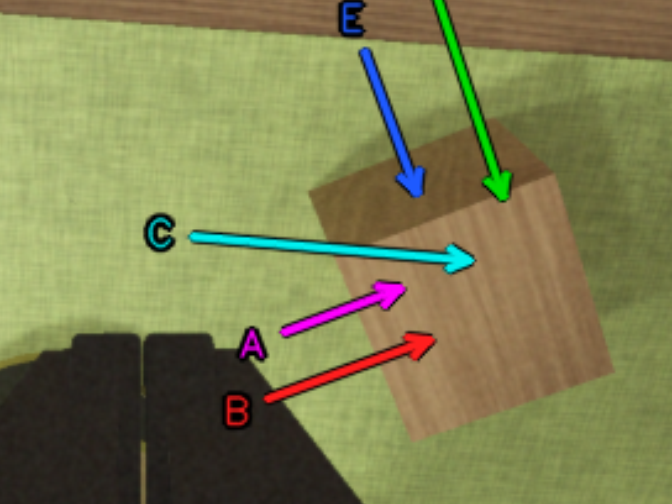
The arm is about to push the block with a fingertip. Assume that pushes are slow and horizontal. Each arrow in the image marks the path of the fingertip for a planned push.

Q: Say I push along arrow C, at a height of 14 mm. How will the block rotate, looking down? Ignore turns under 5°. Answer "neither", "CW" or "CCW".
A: CW
